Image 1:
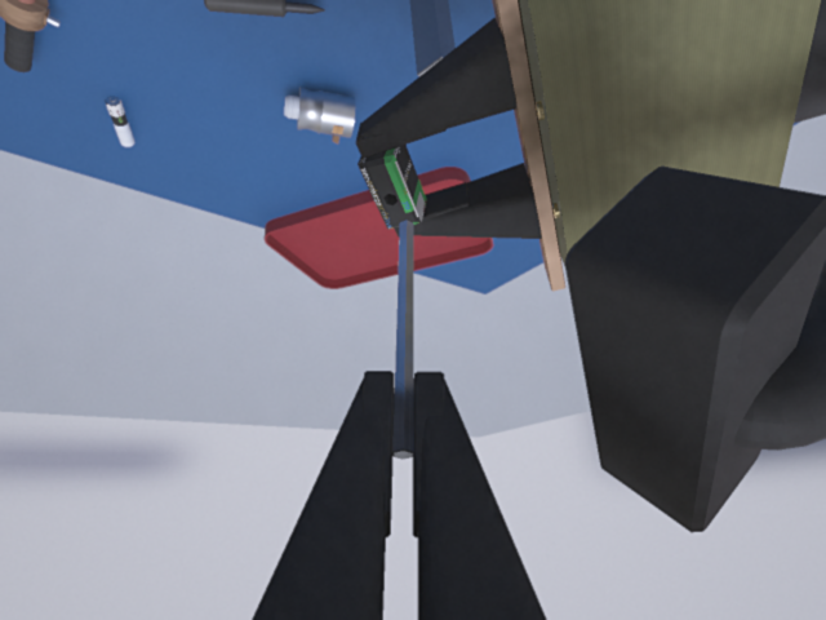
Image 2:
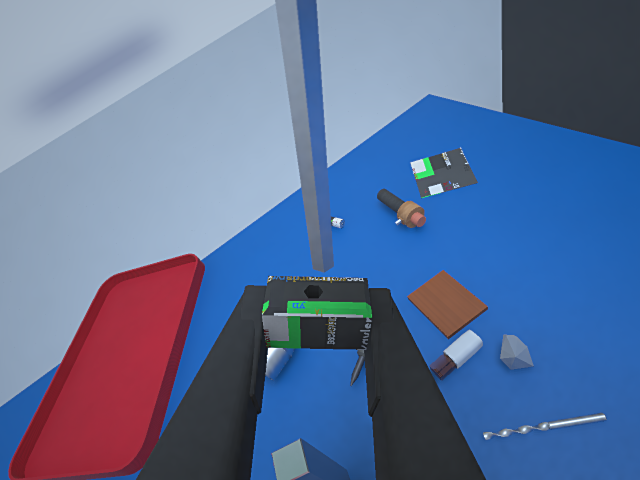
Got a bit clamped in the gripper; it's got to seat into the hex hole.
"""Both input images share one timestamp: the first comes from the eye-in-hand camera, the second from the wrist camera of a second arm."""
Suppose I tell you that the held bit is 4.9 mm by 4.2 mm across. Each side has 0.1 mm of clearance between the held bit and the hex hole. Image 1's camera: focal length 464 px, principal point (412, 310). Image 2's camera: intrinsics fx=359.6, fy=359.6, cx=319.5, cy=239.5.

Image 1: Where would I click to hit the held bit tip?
(406, 225)

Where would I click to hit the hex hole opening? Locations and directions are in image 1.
(390, 199)

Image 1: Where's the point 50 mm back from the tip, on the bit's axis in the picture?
(404, 361)

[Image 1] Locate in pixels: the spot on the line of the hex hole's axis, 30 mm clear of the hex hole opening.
(372, 256)

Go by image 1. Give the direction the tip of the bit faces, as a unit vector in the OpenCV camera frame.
[0.00, -0.76, 0.65]

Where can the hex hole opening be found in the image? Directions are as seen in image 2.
(313, 291)

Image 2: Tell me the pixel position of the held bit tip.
(322, 263)

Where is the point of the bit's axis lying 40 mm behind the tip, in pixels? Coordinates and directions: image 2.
(301, 56)

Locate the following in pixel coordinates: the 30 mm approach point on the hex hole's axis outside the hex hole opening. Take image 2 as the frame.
(314, 195)

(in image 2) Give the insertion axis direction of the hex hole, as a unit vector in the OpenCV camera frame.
[-0.02, 0.75, 0.66]

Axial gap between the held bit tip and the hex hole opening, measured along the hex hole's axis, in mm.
21 mm

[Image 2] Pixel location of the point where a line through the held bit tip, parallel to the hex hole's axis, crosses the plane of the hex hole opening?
(320, 324)

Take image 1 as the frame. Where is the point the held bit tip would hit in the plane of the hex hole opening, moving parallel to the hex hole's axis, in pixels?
(416, 188)

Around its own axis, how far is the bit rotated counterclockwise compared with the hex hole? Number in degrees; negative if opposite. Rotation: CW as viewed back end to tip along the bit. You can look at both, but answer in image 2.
-23.4

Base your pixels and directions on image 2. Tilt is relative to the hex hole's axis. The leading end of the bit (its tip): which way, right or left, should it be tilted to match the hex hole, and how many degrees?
Left, 5.0°

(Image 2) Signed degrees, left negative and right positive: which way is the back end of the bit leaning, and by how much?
-5.0°

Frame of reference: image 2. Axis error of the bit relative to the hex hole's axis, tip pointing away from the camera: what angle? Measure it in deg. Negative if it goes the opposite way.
7.6

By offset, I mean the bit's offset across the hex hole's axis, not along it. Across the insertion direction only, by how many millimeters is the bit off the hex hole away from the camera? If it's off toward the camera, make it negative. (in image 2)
-10 mm

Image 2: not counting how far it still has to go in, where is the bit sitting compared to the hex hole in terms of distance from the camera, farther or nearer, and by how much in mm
nearer, 10 mm
